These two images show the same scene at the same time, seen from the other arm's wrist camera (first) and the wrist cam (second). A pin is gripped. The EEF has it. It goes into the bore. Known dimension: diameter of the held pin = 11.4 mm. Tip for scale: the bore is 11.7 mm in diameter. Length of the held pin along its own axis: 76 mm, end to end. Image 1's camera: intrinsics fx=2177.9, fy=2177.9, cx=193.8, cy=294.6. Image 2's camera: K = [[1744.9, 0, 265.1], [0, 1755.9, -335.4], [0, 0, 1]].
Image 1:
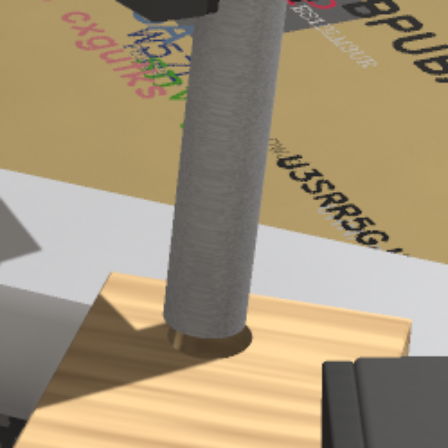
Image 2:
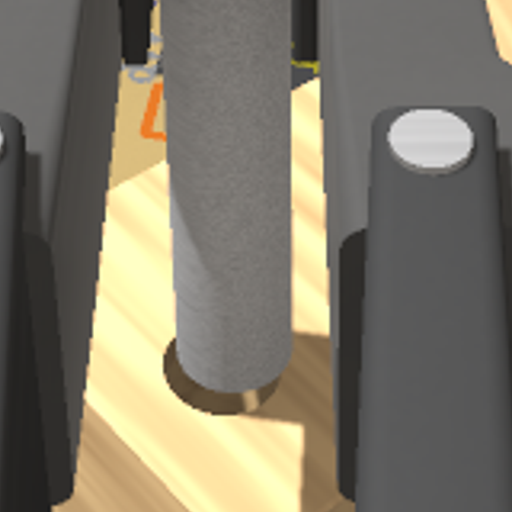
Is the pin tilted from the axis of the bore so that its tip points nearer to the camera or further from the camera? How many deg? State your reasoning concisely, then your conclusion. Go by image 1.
Tip at (204, 318)
30 mm back along its center line: (228, 117)
If it were straight, that would be at (211, 123)
The difference has a component of 8.6 px further from the camera
At about 3.55 px/mm, that's 8.6 / 3.55 = 2.4 mm
Its upper end leans asin(2.4 / 30) = 5° that way, so its tip points nearer to the camera
Answer: 5° nearer
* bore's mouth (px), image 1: (210, 335)
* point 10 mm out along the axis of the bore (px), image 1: (212, 273)
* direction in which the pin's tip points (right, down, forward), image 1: [-0.10, 0.88, 0.46]
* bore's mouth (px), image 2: (221, 366)
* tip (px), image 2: (234, 344)
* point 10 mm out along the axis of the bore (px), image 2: (230, 291)
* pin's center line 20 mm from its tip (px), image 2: (230, 190)
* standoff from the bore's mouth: 3.2 mm
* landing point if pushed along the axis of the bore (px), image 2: (231, 367)
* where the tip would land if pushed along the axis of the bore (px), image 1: (203, 337)
